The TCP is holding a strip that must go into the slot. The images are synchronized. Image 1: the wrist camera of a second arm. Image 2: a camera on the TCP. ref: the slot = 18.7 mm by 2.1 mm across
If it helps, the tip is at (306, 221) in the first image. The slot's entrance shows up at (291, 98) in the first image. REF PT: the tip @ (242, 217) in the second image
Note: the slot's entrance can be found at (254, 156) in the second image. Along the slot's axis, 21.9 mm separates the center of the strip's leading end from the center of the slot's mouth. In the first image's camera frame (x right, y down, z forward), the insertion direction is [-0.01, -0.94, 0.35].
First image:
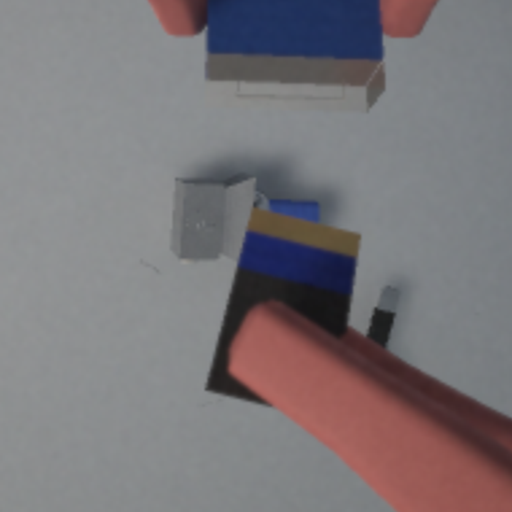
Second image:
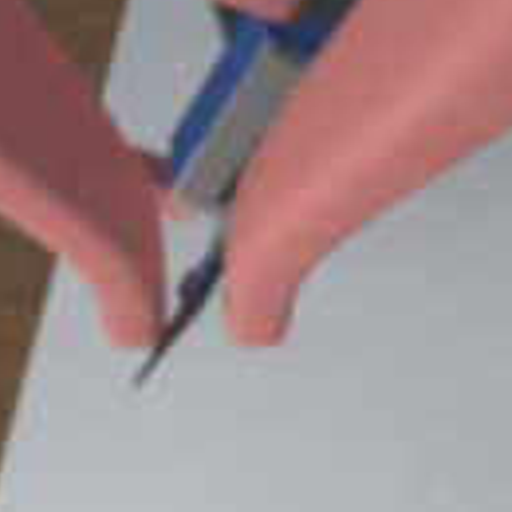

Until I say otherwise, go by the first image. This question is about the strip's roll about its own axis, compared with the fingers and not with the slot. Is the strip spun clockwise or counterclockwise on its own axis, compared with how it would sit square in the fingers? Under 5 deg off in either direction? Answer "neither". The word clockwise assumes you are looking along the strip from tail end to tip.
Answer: Clockwise

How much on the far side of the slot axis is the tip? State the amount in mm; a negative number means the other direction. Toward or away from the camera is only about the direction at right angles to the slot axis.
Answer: -4

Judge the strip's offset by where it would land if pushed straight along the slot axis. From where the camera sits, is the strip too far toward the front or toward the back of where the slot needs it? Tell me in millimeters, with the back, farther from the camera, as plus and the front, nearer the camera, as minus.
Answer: -4 mm

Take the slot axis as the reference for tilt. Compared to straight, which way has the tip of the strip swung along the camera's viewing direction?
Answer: Away from the camera

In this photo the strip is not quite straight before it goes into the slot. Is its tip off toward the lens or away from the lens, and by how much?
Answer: Away from the lens, 19°

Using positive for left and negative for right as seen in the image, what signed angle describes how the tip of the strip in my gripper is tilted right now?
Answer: -11°

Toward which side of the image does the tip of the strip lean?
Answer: Right

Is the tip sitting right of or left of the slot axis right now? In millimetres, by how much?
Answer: Right, 2 mm
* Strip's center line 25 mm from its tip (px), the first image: (273, 386)
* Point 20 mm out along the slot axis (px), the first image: (292, 213)
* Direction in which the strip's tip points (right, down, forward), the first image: [0.19, -0.76, 0.62]
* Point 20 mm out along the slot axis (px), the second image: (262, 231)
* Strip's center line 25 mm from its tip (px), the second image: (172, 338)
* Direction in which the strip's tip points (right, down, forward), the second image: [0.33, -0.68, 0.65]
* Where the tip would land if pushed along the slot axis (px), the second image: (236, 135)
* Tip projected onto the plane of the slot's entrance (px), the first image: (304, 90)
